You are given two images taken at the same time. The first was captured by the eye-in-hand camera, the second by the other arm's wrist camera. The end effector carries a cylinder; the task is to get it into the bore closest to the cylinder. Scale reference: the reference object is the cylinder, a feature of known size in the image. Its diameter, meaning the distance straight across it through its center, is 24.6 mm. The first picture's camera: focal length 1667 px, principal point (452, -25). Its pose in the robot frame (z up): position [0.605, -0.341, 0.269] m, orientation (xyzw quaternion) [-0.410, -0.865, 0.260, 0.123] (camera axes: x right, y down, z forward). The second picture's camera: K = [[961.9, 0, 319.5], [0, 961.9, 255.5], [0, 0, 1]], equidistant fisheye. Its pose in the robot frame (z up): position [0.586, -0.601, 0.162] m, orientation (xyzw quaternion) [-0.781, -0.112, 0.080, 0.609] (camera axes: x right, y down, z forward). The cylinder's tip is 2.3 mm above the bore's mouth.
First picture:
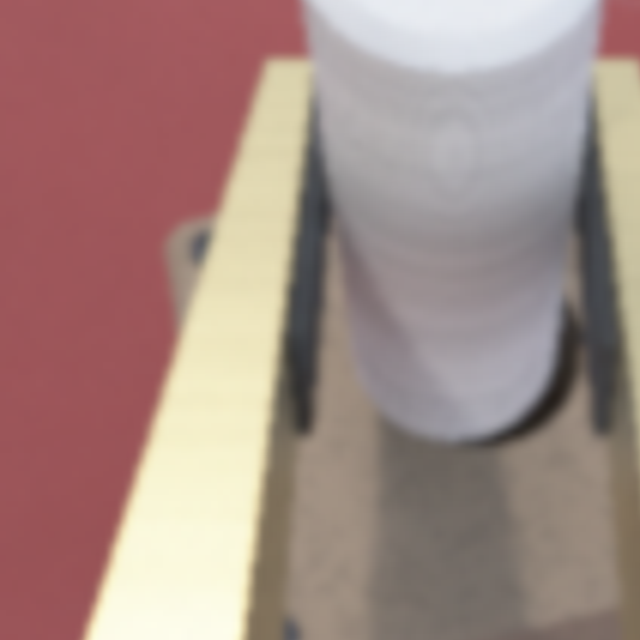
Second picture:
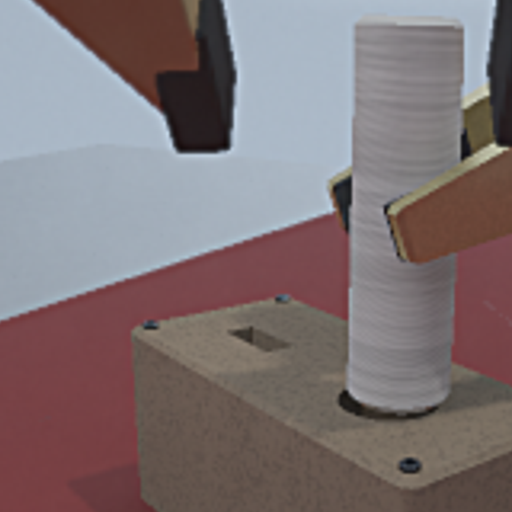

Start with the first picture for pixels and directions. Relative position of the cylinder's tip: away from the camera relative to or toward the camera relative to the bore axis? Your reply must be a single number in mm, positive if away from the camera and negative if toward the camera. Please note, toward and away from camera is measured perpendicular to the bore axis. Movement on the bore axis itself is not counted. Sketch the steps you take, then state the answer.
The first picture: leading end at (452, 345), bore at (482, 347)
The second picture: leading end at (398, 396), bore at (388, 400)
Let g be the gap along the axis, d the offset away from the first picture's camera, and s the offset to the right in the first picture
s ≈ -3.7 mm
In the first picture it looks 0.0 mm out along the axis: 0.36 g + 0.93 d + 0.02 s = 0.0
In the second picture it looks 1.0 mm out along the axis: 0.92 g - 0.17 d + 0.34 s = 1.0
Solving: g = 2.3 mm, d = -0.8 mm
Answer: -0.8

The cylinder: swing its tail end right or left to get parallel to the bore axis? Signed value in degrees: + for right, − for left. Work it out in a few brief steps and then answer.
Leading end at (452, 345)
50 mm back along its center line: (452, 158)
If it were straight, that would be at (452, 158)
The difference has a component of 0.0 px left
At about 10.23 px/mm, that's 0.0 / 10.23 = 0.0 mm
Its tail end leans asin(0.0 / 50) = 0° that way
Answer: 0
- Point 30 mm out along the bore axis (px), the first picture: (486, 246)
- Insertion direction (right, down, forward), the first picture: [0.00, 0.55, 0.83]
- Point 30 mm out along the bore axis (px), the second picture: (392, 282)
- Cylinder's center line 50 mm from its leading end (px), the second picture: (405, 192)
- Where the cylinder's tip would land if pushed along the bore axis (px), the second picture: (397, 405)
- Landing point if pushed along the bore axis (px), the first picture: (452, 352)

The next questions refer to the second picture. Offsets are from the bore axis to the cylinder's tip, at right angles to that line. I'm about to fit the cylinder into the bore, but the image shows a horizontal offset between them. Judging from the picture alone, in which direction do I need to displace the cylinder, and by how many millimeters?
Left, 2.4 mm.

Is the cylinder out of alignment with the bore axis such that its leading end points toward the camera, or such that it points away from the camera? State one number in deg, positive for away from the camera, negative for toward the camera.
0
